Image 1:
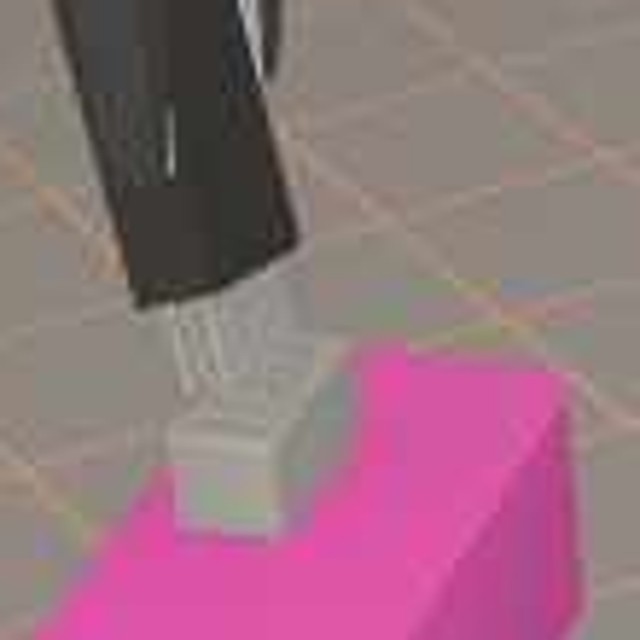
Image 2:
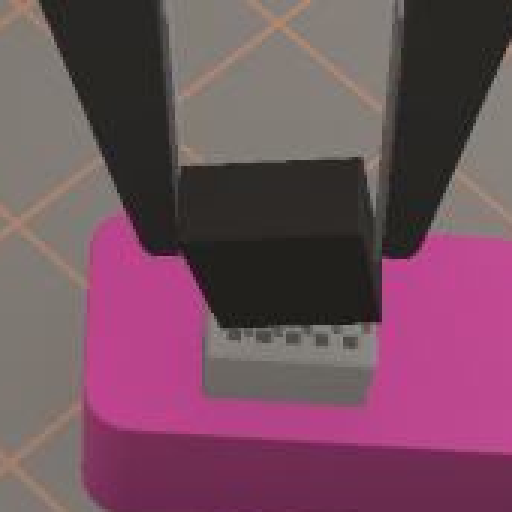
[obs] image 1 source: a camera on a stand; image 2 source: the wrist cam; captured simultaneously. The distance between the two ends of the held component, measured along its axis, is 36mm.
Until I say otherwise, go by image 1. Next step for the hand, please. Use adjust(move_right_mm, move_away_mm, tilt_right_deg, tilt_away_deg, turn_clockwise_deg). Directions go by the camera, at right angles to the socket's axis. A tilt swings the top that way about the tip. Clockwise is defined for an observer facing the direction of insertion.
adjust(1.0, 1.3, 8, -19, 0)
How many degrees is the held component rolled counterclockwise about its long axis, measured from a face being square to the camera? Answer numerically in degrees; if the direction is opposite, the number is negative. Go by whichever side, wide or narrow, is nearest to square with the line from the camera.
-27.4
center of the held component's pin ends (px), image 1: (244, 368)
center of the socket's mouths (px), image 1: (258, 384)
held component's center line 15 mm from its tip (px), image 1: (200, 204)
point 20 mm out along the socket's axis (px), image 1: (232, 181)
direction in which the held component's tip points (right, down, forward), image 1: [0.22, 0.93, 0.30]
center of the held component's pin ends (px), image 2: (309, 317)
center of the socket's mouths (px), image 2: (292, 325)
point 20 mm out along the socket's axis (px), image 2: (314, 222)
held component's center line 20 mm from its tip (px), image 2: (288, 256)
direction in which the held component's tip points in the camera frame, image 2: [0.12, 0.10, 0.99]
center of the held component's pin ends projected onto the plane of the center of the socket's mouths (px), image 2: (306, 328)
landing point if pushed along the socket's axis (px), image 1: (247, 392)
